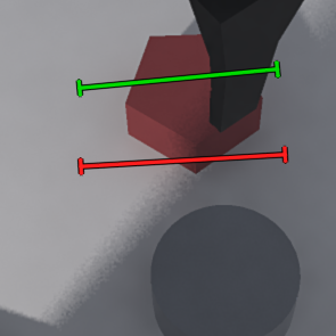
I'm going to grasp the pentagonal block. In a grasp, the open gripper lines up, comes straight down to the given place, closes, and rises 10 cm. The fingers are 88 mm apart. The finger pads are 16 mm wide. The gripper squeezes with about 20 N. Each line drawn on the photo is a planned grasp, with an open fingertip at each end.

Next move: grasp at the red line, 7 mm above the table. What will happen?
A finger catches its edge, and pushes it aside.
